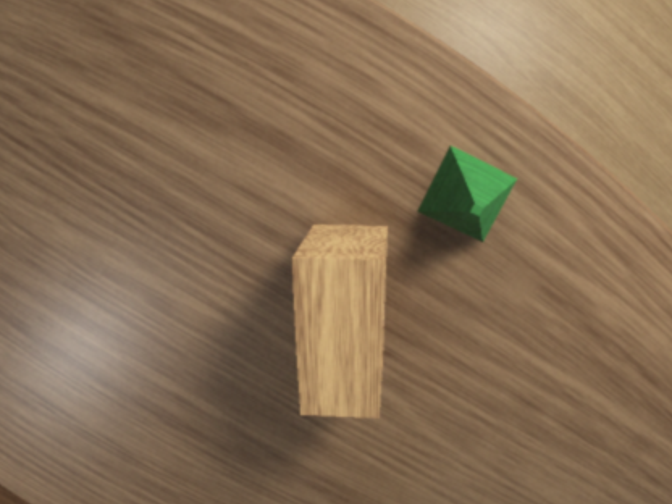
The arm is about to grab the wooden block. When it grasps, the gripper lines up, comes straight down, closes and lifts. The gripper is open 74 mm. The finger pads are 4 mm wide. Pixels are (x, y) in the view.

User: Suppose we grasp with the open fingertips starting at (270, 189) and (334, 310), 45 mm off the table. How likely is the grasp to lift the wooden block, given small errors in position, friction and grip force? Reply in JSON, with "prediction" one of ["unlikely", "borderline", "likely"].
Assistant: {"prediction": "unlikely"}
